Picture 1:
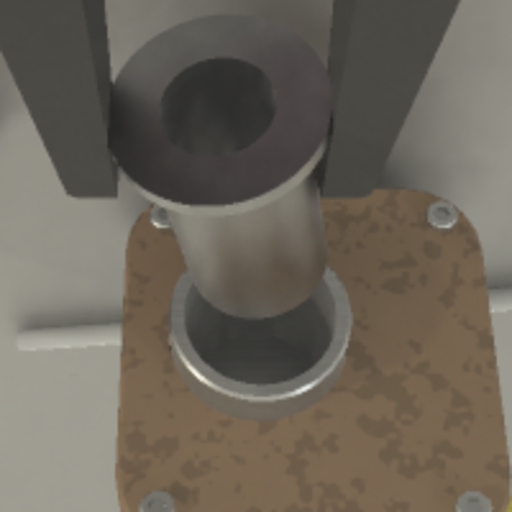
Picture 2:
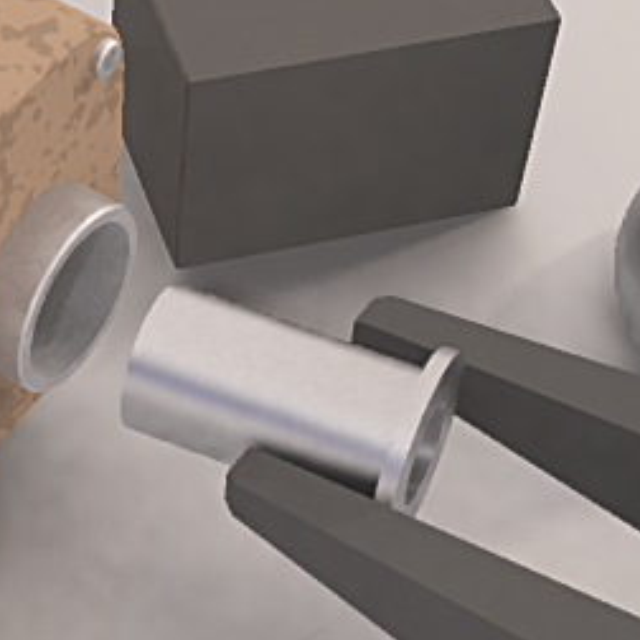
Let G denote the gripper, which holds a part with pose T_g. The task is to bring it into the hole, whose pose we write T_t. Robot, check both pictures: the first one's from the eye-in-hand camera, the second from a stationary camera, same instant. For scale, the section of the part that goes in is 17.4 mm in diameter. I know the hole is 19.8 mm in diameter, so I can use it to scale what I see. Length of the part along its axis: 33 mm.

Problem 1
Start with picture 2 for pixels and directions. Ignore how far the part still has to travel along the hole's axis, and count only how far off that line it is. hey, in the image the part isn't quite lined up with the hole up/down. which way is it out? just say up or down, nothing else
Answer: down
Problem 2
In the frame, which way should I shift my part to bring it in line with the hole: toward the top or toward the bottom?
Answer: top
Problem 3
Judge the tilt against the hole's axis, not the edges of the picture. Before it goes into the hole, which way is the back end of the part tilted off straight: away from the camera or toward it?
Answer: The back end is tilted 4° away from the camera.
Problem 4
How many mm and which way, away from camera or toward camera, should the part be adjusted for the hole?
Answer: 2.9 mm toward the camera.
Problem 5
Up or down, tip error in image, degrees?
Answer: Down 8°
